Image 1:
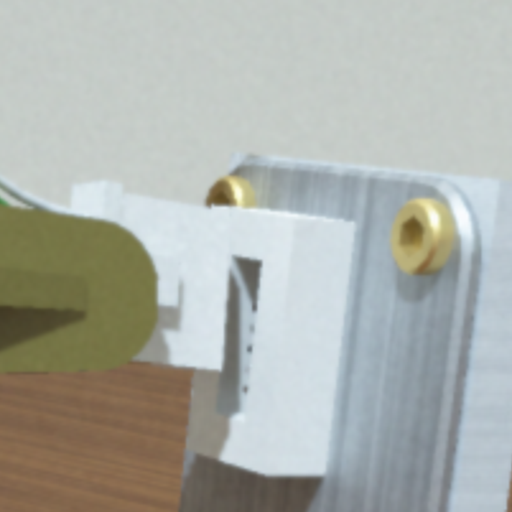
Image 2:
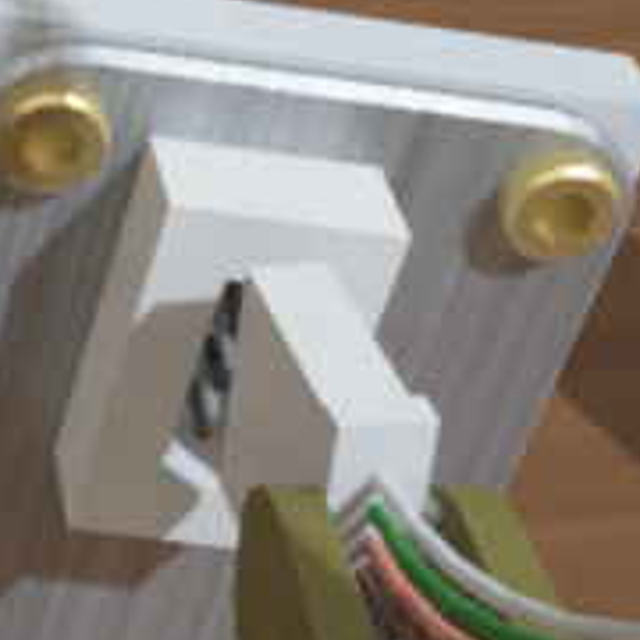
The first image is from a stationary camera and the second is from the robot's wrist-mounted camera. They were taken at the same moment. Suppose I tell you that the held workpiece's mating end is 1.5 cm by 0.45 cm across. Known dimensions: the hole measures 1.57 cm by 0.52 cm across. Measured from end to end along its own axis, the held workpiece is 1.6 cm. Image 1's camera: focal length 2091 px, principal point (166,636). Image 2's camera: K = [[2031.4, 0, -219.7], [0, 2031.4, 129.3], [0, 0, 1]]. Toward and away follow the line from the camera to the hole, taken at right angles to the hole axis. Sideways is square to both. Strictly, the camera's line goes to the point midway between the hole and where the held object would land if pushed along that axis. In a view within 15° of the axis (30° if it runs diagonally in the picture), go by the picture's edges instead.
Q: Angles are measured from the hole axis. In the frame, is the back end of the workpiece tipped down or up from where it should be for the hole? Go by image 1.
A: up
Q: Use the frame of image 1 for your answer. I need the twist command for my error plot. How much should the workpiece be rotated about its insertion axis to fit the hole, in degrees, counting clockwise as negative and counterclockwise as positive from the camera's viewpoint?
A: -9°
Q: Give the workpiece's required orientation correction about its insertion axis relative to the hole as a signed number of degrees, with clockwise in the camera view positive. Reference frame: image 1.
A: 9°
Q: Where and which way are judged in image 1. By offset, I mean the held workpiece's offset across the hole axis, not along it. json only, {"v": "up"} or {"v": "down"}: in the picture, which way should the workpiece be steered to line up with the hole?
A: {"v": "down"}
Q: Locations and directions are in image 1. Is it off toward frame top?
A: Yes
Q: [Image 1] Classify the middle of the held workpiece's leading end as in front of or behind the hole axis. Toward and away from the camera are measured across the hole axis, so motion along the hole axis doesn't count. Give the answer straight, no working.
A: in front
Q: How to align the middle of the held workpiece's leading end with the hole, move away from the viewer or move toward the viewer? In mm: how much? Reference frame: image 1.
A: away, 1 mm
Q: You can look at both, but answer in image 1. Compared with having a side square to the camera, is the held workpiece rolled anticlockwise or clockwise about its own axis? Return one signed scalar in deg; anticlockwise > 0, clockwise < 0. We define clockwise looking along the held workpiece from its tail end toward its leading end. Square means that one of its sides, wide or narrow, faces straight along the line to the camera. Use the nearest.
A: 8
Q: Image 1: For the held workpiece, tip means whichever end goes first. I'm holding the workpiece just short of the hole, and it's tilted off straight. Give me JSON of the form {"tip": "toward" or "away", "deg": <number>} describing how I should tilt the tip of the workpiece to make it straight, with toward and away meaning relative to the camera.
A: {"tip": "toward", "deg": 6}
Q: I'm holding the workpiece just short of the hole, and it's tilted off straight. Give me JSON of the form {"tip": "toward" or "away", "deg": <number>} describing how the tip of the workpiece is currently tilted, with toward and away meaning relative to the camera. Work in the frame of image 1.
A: {"tip": "away", "deg": 6}
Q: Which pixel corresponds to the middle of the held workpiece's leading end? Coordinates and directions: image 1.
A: (213,292)
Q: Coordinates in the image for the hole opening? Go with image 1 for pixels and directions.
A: (238,338)
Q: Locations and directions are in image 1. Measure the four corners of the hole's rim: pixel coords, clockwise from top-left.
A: (232,254), (262,260), (244,421), (214,413)
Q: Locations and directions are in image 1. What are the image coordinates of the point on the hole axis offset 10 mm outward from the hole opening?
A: (152,333)
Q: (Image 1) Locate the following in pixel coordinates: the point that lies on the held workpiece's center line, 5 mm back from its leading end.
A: (173,286)
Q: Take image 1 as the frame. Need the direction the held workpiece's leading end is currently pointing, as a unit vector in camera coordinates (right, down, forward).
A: [0.78, 0.01, 0.63]
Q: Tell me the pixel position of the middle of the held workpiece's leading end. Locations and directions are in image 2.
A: (269,373)
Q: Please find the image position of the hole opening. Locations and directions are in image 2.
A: (231,389)
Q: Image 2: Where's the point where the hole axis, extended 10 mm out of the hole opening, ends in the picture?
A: (265,505)
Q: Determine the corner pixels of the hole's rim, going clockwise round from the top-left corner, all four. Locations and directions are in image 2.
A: (225,278), (312,290), (237,493), (155,483)
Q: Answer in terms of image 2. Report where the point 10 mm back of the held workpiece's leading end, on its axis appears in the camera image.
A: (328,485)
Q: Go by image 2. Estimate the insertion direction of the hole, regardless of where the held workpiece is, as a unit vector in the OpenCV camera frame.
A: [0.00, -0.53, 0.85]
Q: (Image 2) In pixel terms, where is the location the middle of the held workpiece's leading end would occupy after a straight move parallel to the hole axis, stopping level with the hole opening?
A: (256,334)
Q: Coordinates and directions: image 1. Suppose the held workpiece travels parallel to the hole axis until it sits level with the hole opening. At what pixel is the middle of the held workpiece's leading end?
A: (244,294)
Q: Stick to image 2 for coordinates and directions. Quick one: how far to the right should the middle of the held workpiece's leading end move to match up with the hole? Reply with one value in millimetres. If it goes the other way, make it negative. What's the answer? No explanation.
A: -2
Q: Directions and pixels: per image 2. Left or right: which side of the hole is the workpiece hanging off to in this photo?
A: right
